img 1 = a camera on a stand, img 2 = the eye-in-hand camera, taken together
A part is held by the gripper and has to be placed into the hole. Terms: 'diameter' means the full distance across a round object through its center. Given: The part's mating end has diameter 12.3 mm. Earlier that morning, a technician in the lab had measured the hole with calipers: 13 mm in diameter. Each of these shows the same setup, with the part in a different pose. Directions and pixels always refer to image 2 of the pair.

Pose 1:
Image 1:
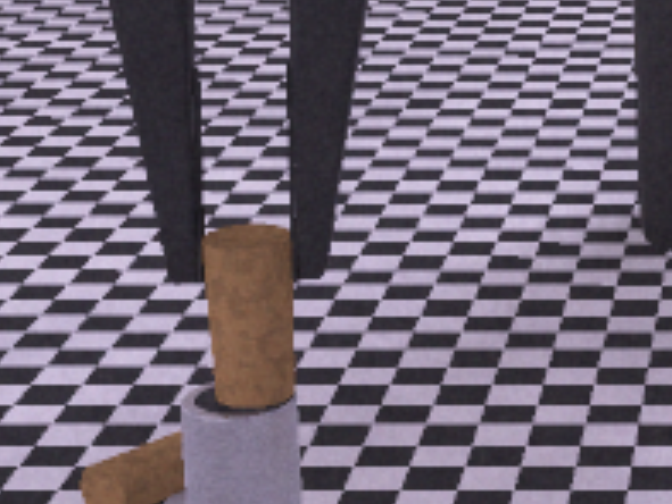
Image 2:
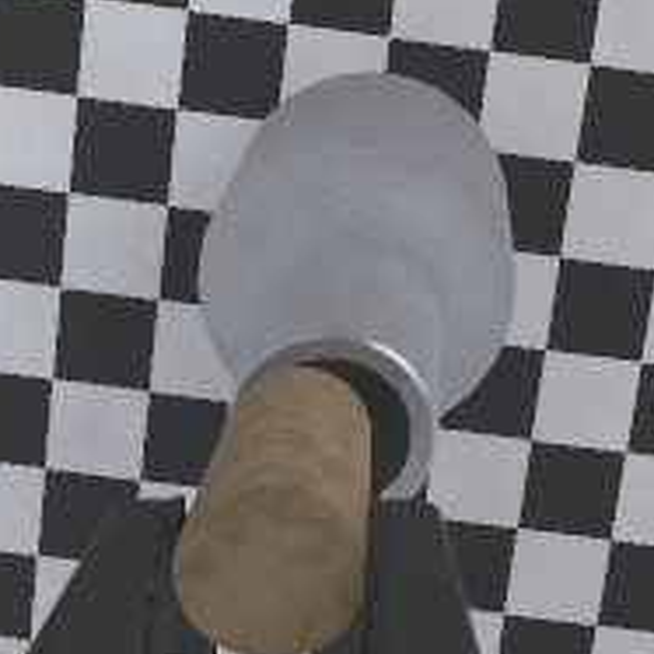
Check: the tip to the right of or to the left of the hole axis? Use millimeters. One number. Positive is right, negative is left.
-2.5

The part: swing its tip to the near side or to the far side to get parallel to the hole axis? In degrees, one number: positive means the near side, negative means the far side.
0
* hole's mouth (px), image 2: (331, 434)
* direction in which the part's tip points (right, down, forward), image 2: [0.00, -0.25, 0.97]

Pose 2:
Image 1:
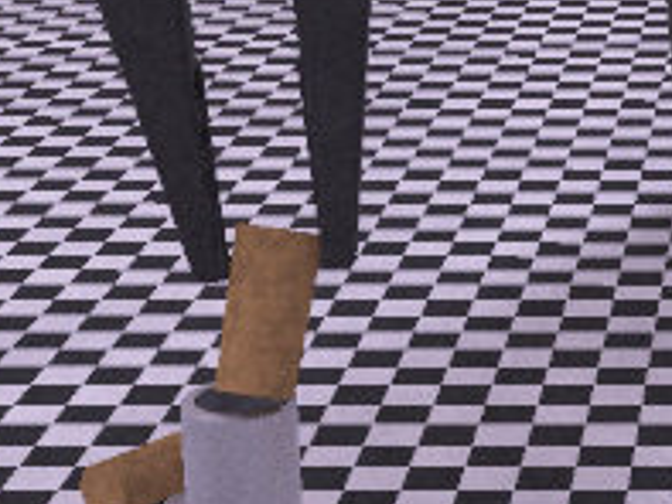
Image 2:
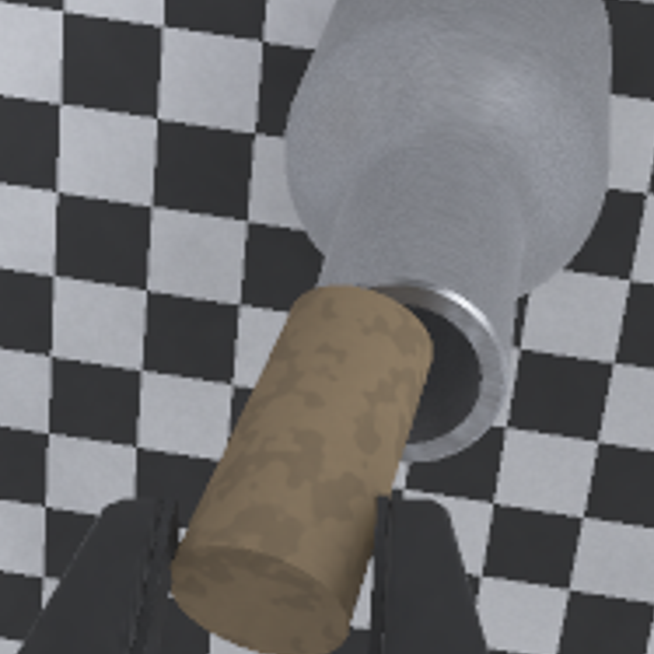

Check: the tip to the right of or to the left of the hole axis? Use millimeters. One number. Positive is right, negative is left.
-3.8

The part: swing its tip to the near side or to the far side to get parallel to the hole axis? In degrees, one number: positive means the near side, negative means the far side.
-21

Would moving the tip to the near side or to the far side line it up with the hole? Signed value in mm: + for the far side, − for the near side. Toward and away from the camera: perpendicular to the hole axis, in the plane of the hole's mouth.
+3.9
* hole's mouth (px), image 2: (400, 375)
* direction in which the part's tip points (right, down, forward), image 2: [0.25, -0.68, 0.68]

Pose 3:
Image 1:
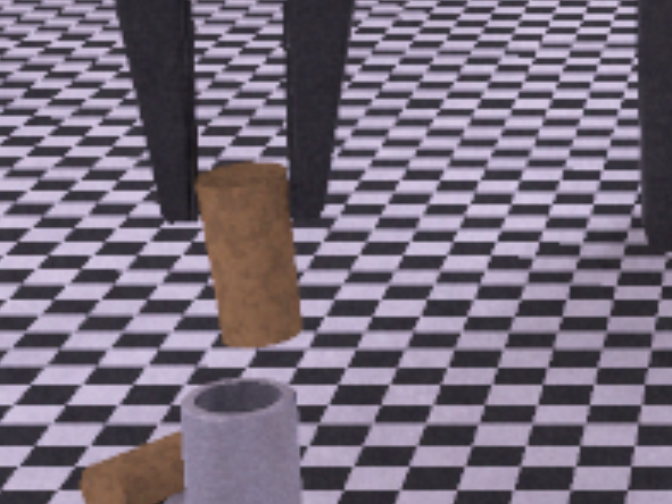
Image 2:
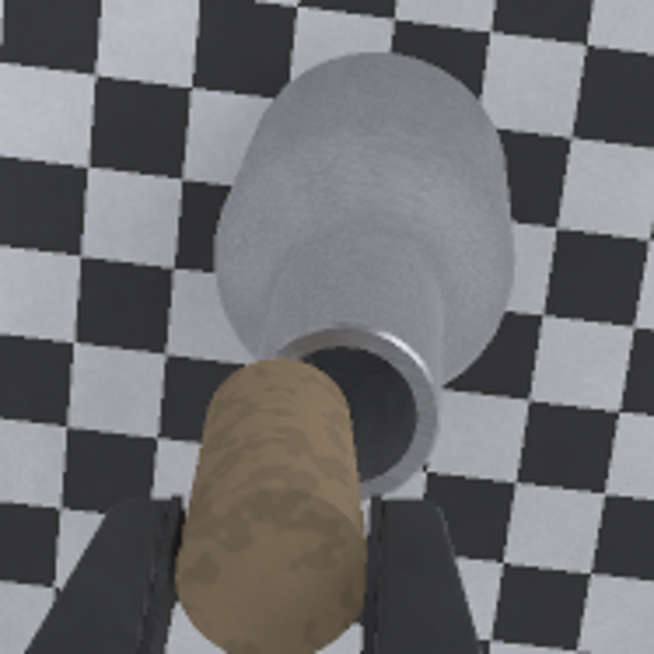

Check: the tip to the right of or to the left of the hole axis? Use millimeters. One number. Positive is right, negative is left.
-5.1

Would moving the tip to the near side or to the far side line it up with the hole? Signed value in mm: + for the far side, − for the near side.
+3.3
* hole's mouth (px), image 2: (343, 416)
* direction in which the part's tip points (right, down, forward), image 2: [-0.07, -0.29, 0.95]
